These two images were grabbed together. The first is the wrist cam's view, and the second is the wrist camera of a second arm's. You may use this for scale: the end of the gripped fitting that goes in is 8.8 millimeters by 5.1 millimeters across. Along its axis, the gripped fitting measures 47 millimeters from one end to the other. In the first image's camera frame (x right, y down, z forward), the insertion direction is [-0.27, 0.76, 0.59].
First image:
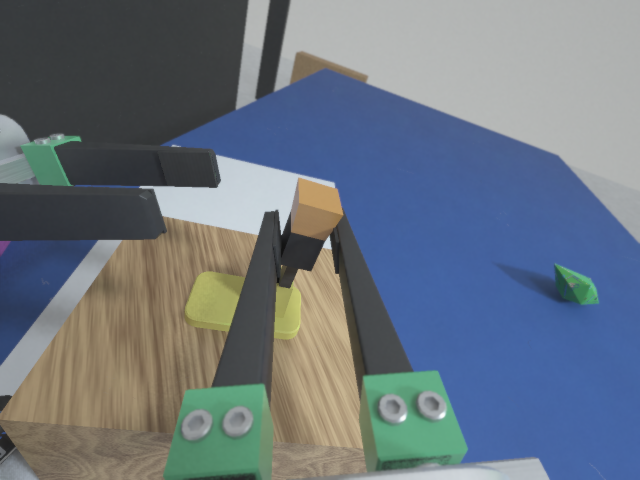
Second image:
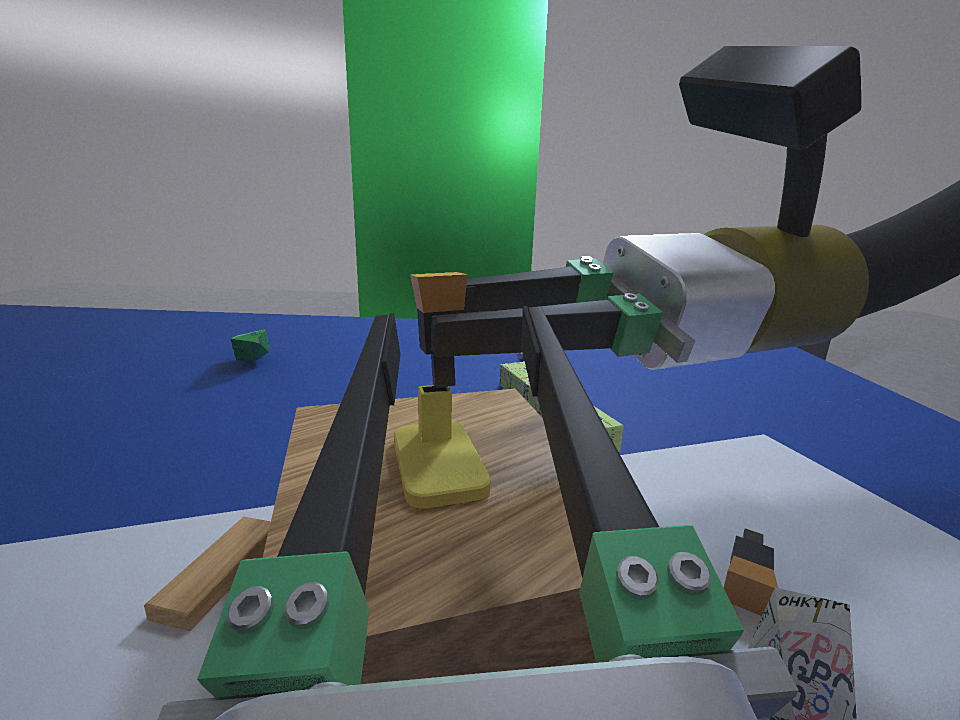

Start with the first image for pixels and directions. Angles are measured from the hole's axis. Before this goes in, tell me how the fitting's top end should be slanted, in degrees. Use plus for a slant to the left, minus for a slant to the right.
+4.3°
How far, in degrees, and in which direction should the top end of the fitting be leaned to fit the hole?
4.3° to the left
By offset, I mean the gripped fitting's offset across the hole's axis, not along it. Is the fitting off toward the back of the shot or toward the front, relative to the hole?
Toward the front
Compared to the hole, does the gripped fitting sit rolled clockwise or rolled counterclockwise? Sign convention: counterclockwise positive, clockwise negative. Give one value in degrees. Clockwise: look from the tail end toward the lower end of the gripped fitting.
1.9
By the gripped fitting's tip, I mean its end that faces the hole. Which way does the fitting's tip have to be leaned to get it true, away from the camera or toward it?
Away
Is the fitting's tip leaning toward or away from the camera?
It's leaning toward the camera.
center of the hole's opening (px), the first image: (284, 276)
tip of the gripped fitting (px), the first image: (284, 280)
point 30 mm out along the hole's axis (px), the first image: (298, 226)
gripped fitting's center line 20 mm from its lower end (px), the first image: (297, 248)
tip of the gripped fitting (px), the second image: (444, 385)
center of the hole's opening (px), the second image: (434, 388)
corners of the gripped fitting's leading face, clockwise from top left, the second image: (433, 384), (452, 382), (455, 385), (435, 388)
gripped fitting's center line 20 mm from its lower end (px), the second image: (441, 339)
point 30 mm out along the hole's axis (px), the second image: (434, 320)
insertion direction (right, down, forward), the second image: [-0.03, 0.95, 0.30]
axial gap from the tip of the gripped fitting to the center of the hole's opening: 1.2 mm
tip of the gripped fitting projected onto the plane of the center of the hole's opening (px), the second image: (444, 387)
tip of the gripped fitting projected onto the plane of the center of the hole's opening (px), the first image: (283, 282)
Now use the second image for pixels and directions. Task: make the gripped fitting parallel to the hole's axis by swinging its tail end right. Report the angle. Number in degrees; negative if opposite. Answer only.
3.1
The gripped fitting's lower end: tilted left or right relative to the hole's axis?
right
